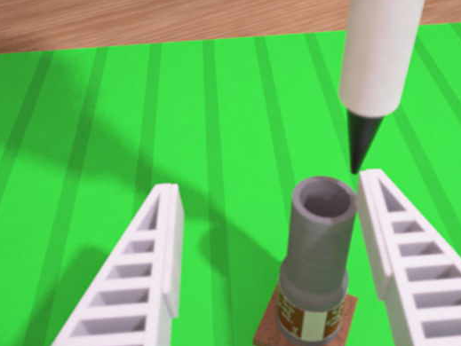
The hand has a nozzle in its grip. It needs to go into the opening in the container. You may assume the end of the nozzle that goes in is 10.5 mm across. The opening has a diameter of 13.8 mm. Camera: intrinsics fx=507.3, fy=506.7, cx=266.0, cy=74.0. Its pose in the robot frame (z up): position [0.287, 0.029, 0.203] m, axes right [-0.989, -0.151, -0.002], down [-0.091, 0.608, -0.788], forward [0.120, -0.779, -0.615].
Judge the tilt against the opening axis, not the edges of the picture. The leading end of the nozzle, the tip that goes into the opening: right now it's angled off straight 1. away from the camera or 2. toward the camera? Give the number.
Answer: 1

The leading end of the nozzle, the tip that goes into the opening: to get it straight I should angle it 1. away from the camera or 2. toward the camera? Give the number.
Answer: 2

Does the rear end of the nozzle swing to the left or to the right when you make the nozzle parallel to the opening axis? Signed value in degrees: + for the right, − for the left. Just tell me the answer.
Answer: 0

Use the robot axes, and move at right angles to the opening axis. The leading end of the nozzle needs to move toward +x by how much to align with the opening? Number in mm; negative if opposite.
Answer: 6.9

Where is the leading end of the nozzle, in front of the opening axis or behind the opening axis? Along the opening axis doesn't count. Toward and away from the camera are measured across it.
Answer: Behind

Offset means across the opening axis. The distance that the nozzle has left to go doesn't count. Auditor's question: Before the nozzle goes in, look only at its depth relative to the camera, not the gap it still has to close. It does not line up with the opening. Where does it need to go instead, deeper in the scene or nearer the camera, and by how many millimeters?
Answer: Nearer the camera, 4.7 mm

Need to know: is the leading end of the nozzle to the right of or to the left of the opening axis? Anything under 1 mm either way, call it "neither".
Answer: Right

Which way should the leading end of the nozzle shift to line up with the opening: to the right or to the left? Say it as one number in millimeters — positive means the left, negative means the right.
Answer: 6.5

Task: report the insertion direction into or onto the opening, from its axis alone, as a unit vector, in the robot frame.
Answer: [0.03, 0.12, -0.99]

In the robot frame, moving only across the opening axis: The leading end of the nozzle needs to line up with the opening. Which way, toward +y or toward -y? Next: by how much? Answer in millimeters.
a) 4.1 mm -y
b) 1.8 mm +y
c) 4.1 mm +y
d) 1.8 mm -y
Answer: c

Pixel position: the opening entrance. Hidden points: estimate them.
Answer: [324, 198]

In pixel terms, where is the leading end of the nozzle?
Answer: [354, 171]

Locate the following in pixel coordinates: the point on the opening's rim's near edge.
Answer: [321, 217]

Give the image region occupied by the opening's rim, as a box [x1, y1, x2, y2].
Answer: [299, 180, 350, 217]

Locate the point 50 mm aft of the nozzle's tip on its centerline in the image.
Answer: [383, 16]

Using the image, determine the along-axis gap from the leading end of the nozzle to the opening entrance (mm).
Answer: 7.1 mm

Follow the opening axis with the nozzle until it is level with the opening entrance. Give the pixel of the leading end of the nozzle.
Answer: [350, 191]
